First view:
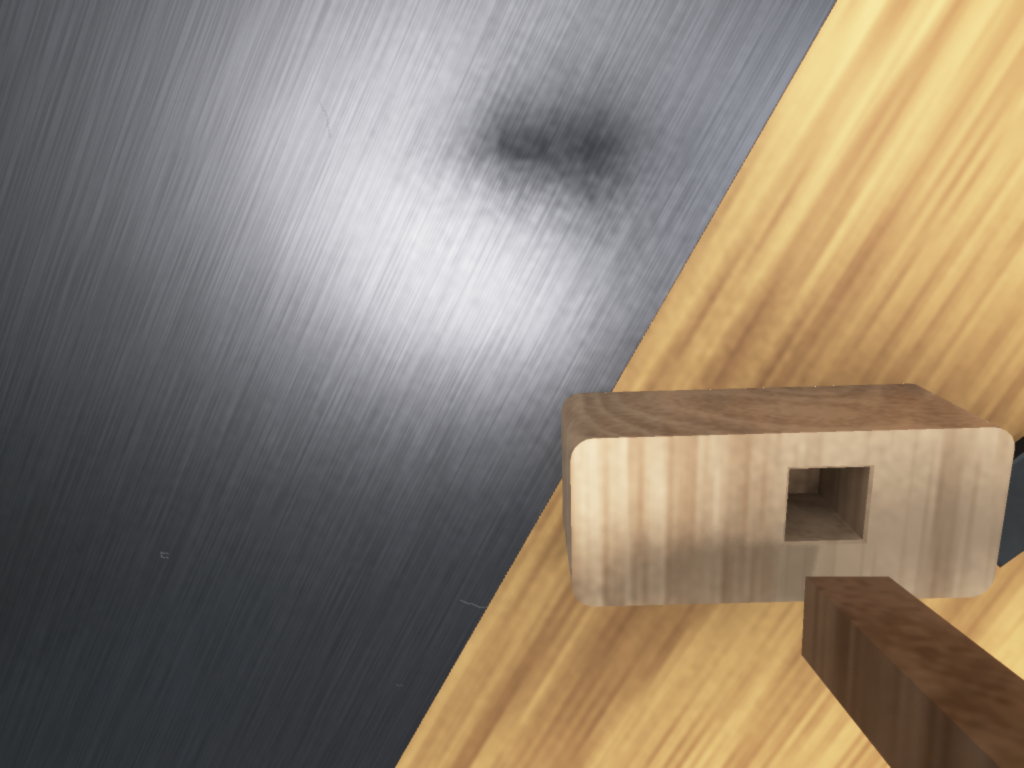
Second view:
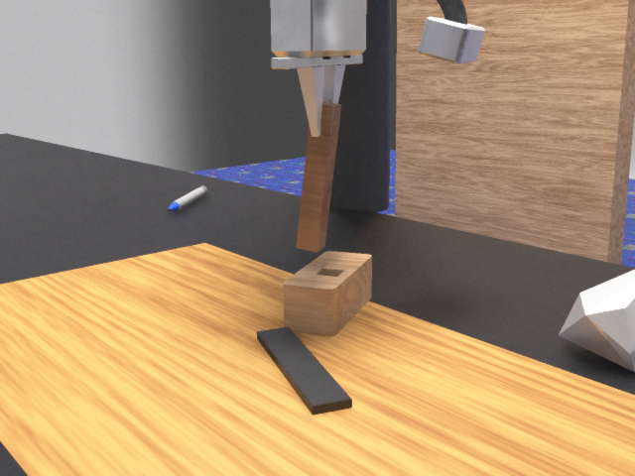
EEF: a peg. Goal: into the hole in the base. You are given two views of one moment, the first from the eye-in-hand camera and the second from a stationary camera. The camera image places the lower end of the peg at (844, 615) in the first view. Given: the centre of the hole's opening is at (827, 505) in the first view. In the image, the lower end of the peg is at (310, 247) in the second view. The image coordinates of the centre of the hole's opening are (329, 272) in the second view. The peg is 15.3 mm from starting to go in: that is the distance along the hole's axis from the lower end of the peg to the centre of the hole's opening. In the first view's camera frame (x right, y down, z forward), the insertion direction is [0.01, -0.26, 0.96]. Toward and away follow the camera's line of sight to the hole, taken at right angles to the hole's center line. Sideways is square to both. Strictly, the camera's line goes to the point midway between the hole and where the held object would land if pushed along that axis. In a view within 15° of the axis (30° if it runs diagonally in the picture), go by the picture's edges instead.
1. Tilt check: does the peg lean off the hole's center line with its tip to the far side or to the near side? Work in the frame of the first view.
far side
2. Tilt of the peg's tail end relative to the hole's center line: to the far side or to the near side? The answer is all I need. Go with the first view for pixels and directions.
near side
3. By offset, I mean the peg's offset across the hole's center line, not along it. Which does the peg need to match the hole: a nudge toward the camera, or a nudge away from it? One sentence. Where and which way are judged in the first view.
It needs a nudge toward the camera.
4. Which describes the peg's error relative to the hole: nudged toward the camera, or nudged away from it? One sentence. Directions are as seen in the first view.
It's nudged away from the camera.
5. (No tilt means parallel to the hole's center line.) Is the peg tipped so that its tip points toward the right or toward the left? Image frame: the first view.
Its tip points toward the left.
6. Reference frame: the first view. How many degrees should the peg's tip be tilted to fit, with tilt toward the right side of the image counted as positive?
6°
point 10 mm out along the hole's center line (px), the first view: (849, 529)
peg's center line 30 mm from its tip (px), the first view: (940, 709)
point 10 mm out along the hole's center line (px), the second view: (329, 257)
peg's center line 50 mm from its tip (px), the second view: (318, 174)
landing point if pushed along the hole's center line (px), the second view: (311, 269)
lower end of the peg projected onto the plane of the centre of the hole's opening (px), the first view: (812, 572)
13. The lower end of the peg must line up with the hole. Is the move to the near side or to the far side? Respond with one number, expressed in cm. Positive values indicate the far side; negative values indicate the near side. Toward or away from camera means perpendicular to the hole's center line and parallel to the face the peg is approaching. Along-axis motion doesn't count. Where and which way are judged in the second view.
-0.7
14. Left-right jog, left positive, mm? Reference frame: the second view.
-13 mm
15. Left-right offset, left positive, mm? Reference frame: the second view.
13 mm
